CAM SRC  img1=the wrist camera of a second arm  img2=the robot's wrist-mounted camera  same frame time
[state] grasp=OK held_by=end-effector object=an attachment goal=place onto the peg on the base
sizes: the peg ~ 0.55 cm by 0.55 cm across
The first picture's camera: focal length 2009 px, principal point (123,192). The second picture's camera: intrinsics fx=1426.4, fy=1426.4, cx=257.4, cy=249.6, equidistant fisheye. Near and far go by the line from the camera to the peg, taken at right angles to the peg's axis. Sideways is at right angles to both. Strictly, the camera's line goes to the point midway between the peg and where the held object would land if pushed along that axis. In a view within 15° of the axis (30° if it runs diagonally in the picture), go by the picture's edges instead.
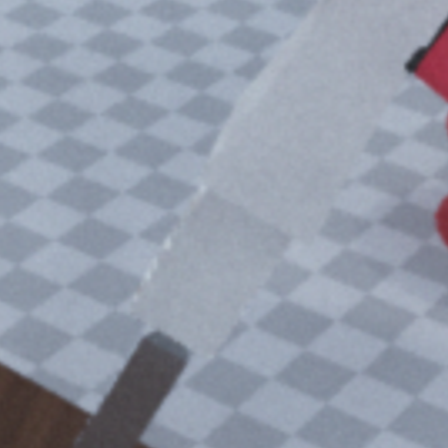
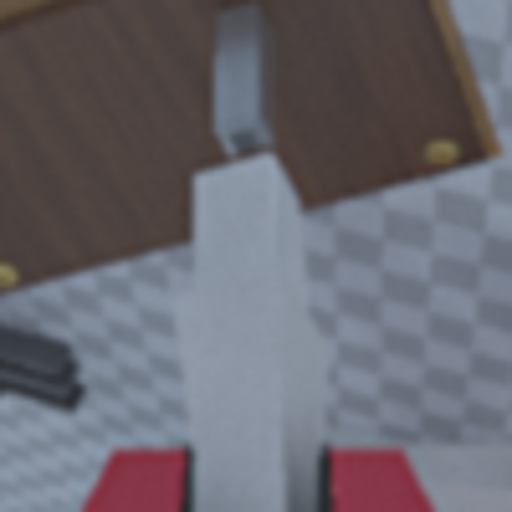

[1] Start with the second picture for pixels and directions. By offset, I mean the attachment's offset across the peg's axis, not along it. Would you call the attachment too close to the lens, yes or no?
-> No
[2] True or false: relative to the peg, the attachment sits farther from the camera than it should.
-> True
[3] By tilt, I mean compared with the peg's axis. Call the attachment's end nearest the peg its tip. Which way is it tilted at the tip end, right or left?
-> left
